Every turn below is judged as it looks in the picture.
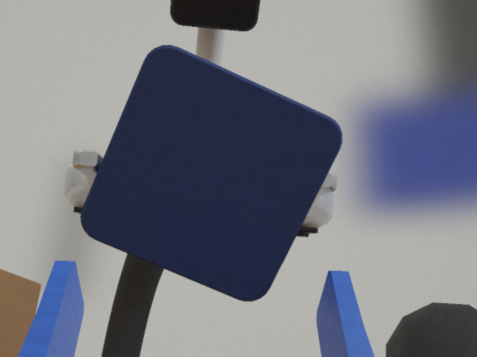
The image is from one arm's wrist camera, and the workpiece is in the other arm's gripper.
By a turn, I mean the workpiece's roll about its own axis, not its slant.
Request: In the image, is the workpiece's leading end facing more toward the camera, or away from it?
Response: Toward

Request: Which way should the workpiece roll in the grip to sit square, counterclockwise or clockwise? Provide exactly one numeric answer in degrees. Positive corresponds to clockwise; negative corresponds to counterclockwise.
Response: -19
